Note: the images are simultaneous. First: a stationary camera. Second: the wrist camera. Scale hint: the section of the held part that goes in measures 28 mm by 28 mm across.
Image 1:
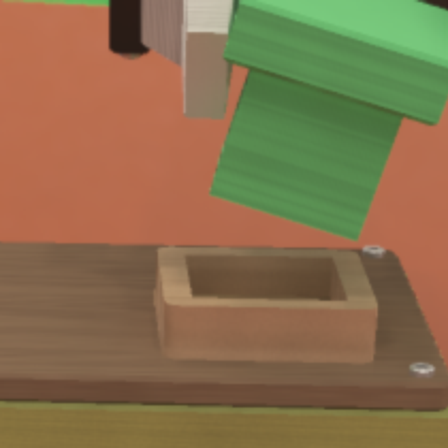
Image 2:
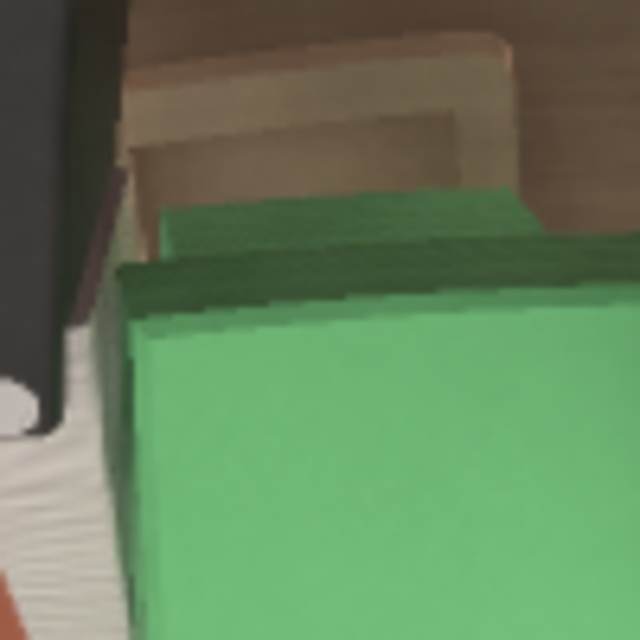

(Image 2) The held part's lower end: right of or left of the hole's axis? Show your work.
Leading end at (331, 350), hole at (307, 272)
Gap along the axis ≈ 16.1 mm
Pushed straight in, it lands at (342, 286)
Its miss has a component of 37.9 px right
Scale that way ≈ 11.07 px/mm
Offset = 37.9 / 11.07 = 3.4 mm
=> right
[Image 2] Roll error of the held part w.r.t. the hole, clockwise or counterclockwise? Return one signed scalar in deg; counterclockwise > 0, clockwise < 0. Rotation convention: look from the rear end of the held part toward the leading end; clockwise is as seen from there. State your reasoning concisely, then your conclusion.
Across its leading end, its midline runs from (162, 367) to (494, 338)
Matched to the hole, that would run from (164, 386) to (494, 319)
So it's rolled about 7° clockwise
=> -7
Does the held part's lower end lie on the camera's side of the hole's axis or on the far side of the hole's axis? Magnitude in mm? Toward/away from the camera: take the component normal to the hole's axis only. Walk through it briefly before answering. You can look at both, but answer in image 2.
Image 2: leading end at (331, 350), hole at (307, 272)
Image 1: leading end at (287, 195), hole at (264, 277)
Let g be the gap along the axis, d the offset away from image 2's camera, and s the offset to the right in image 2
s ≈ 3.4 mm
In image 2 it looks 6.1 mm out along the axis: 0.34 g + 0.94 d - 0.03 s = 6.1
In image 1 it looks 15.1 mm out along the axis: 0.96 g - 0.28 d - 0.06 s = 15.1
Solving: g = 16.2 mm, d = 0.8 mm
=> far side, 0.8 mm
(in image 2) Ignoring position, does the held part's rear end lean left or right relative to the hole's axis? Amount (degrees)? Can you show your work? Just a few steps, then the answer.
Leading end at (331, 350)
30 mm back along its center line: (416, 517)
If it were straight, that would be at (303, 509)
The difference has a component of 113.0 px right
At about 14.43 px/mm, that's 113.0 / 14.43 = 7.8 mm
Its rear end leans asin(7.8 / 30) = 15° that way, so its leading end points left
=> right, 15 deg
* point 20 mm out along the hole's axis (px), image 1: (271, 172)
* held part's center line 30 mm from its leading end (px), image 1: (341, 41)
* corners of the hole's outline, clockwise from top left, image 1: (184, 254), (332, 257), (348, 300), (192, 297)
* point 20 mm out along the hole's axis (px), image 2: (287, 351)
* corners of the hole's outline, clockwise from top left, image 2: (128, 147), (455, 110), (476, 396), (175, 428)
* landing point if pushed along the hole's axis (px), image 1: (281, 280)
